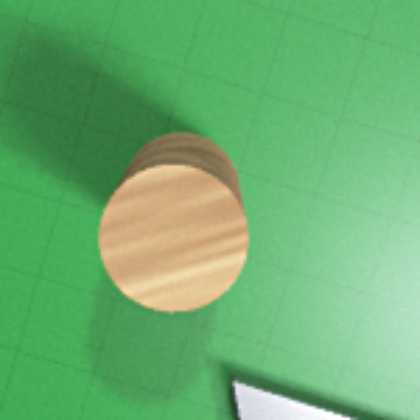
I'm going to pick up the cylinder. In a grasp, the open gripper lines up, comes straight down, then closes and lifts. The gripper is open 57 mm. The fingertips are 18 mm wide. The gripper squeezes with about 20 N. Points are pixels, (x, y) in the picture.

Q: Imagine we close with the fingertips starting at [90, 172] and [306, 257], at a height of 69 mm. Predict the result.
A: It's held firmly, and lifts cleanly.
